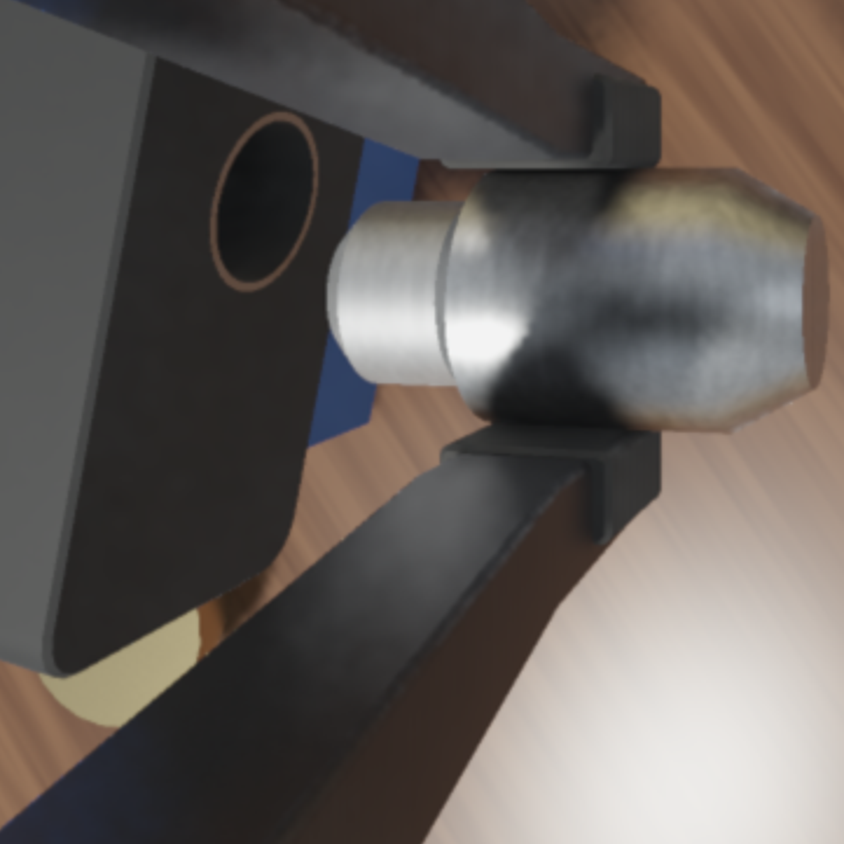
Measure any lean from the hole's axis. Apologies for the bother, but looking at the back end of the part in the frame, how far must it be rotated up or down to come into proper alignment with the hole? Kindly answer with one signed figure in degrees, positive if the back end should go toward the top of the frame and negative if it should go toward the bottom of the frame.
-11°
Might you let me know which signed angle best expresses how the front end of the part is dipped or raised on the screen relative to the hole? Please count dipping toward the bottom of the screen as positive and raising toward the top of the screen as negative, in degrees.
+11°
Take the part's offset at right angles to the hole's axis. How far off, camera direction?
9.2 mm too close to the camera.
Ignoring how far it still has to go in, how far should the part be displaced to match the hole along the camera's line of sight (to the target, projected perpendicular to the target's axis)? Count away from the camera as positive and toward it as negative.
+9.2 mm
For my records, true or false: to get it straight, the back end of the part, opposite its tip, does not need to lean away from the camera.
False
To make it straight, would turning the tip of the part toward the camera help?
Yes
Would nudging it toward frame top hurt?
No
